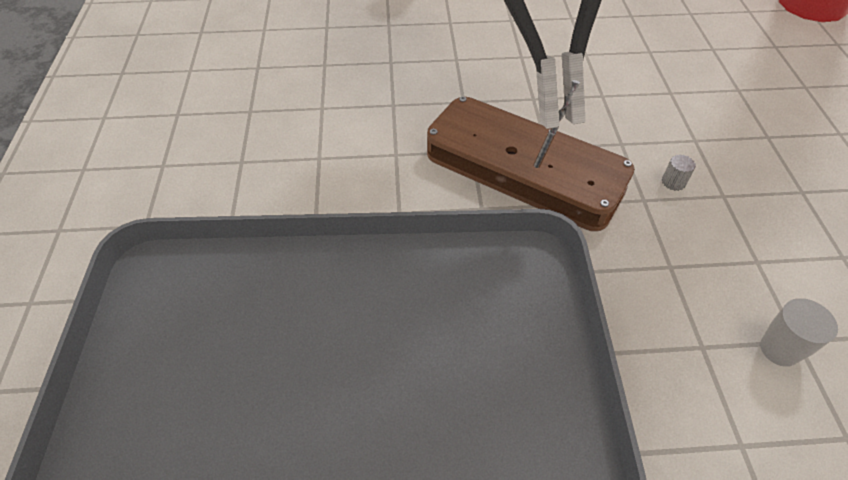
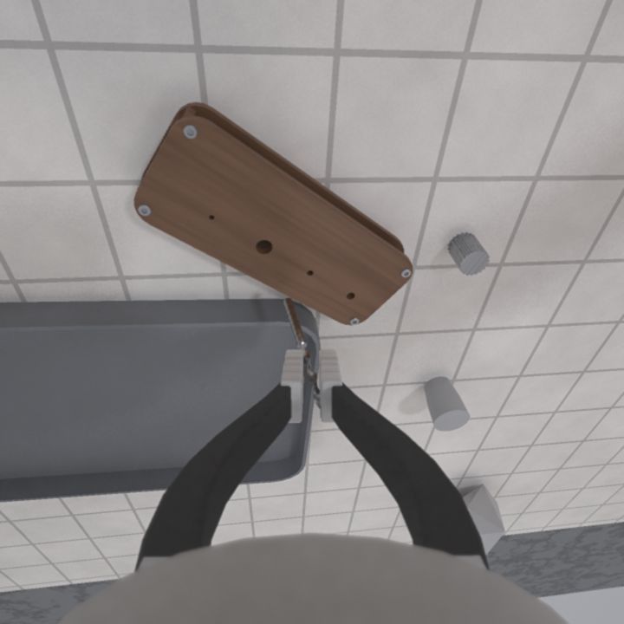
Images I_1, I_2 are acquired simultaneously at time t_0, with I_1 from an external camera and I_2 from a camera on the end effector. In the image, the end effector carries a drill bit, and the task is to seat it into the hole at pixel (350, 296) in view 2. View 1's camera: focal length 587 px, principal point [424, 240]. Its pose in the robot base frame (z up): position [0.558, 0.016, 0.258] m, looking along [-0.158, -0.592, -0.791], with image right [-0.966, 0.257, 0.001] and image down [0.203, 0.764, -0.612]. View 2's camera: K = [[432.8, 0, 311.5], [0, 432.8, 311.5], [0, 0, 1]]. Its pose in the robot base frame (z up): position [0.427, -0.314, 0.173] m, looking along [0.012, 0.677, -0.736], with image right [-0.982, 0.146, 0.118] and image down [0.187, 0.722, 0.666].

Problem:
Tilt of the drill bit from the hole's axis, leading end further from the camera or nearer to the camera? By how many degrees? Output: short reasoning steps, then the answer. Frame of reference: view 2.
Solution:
Leading end at [287, 300]
50 mm back along its center line: [317, 394]
If it were straight, that would be at [298, 391]
The difference has a component of 8.4 px further from the camera
At about 1.71 px/mm, that's 8.4 / 1.71 = 4.9 mm
Its tail end leans asin(4.9 / 50) = 6° that way, so its leading end points nearer to the camera
Final answer: Nearer, 6 degrees
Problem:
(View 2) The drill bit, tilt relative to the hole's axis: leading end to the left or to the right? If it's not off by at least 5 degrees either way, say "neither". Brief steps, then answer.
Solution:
Leading end at [287, 300]
50 mm back along its center line: [317, 394]
If it were straight, that would be at [298, 391]
The difference has a component of 18.1 px to the right
At about 2.77 px/mm, that's 18.1 / 2.77 = 6.5 mm
Its tail end leans asin(6.5 / 50) = 7° that way, so its leading end points to the left
Final answer: Left
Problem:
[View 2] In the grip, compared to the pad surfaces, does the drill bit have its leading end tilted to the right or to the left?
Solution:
Left
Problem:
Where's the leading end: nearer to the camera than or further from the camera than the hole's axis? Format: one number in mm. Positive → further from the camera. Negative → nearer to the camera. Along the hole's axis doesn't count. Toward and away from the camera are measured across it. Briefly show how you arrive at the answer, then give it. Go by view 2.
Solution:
View 2: leading end at [287, 300], hole at [350, 296]
View 1: leading end at [536, 165], hole at [590, 183]
Let g be the gap along the axis, d the offset away from view 2's camera, and s the offset to the right in view 2
s ≈ -28.8 mm
In view 2 it looks -5.9 mm out along the axis: 0.67 g + 0.74 d + 0.08 s = -5.9
In view 1 it looks 0.9 mm out along the axis: 0.71 g - 0.55 d + 0.44 s = 0.9
Solving: g = 9.0 mm, d = -13.0 mm
Final answer: -13.0
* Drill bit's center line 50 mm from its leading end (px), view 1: [568, 97]
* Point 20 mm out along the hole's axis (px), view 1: [599, 157]
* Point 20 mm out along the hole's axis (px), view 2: [359, 325]
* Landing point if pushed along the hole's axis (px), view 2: [285, 287]
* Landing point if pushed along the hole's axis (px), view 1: [534, 177]
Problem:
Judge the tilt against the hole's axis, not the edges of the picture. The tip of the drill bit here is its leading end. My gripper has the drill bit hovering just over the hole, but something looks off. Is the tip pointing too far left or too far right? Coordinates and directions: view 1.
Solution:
Too far left.
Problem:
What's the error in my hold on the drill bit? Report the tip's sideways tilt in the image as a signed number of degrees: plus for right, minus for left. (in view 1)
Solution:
-9°
